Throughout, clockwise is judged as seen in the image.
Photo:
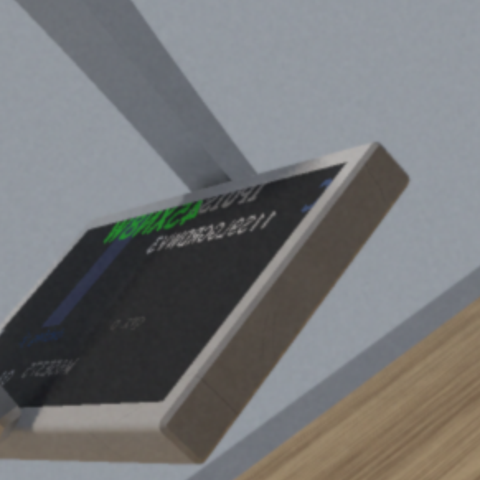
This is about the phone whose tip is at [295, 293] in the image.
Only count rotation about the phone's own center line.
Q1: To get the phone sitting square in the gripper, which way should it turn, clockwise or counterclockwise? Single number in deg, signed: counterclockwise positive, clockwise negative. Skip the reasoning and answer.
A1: -15

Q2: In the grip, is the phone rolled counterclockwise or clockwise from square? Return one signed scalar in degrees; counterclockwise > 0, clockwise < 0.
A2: 15
